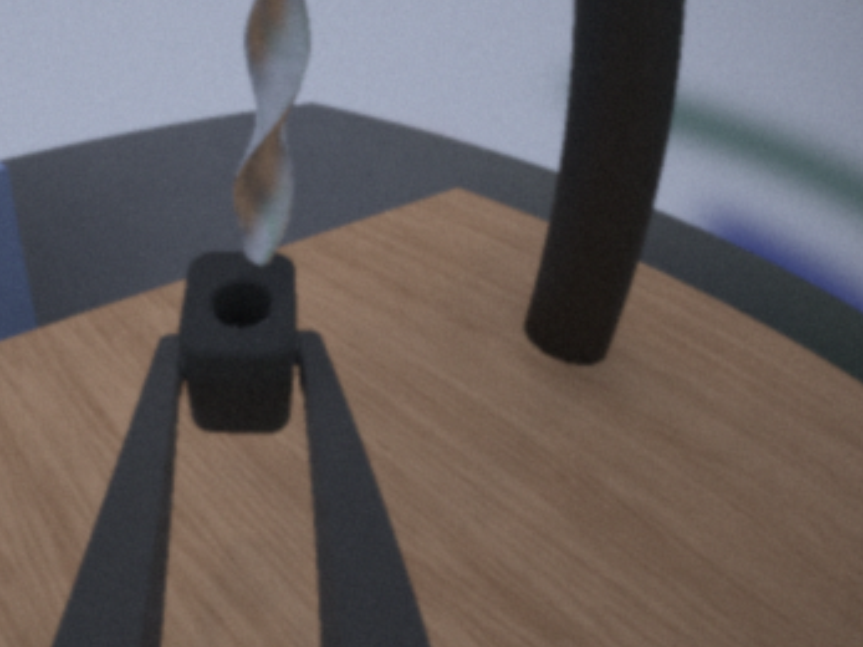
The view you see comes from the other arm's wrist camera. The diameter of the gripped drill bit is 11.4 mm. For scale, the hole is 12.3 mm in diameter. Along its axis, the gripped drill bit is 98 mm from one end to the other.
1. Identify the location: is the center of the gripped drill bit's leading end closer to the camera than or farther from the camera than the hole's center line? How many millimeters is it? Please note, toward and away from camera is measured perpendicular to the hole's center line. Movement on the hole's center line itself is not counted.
Farther, 6.2 mm
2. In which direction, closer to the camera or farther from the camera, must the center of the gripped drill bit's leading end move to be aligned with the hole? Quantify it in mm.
Closer, 6.2 mm
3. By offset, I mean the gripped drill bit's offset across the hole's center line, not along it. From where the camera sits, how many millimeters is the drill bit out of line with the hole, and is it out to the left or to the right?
3.2 mm, to the right
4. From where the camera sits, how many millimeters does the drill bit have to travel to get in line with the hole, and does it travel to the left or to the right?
3.2 mm, to the left
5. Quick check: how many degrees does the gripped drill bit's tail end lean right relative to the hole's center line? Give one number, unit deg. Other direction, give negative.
8
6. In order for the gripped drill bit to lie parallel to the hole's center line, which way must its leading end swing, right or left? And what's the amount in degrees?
Right, 8 degrees
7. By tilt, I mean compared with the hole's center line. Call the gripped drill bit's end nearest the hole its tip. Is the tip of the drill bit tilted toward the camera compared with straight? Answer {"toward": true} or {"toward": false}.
{"toward": true}
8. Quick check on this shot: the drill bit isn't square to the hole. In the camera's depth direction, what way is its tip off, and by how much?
Toward the camera, 13°
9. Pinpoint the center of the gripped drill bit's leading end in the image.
[256, 250]
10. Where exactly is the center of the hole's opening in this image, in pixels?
[242, 302]
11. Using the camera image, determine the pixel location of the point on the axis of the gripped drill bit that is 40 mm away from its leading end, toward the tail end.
[277, 43]
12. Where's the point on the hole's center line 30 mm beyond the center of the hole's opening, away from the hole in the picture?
[235, 175]
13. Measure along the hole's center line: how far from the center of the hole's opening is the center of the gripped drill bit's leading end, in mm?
8.2 mm
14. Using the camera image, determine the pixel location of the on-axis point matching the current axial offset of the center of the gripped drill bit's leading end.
[240, 272]
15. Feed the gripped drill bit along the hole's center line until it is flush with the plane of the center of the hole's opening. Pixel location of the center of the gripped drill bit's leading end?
[257, 280]
